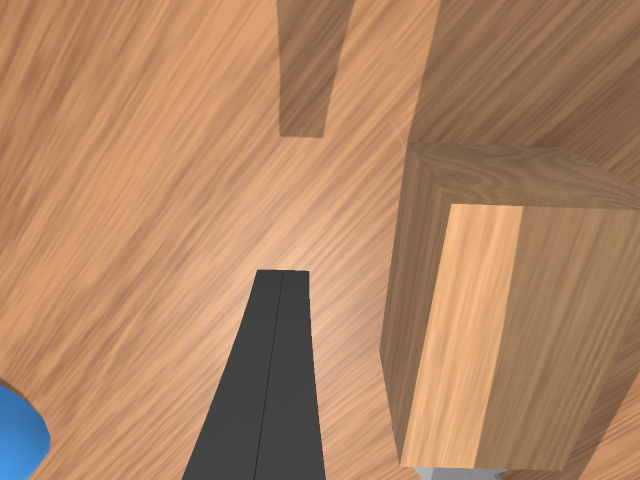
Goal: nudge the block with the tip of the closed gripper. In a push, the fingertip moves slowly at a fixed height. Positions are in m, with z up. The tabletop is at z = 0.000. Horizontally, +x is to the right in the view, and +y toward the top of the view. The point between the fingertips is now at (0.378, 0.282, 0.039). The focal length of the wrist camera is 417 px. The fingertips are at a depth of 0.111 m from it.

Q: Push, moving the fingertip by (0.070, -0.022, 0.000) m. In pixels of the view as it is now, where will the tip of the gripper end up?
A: (528, 342)

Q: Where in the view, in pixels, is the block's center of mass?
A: (483, 303)

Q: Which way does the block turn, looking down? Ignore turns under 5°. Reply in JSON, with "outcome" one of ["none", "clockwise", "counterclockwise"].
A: {"outcome": "none"}

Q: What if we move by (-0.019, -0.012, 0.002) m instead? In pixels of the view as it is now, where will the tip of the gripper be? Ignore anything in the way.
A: (215, 320)

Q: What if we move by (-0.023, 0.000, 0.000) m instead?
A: (197, 278)

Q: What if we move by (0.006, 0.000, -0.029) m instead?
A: (310, 229)

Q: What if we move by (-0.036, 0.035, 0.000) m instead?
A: (121, 147)
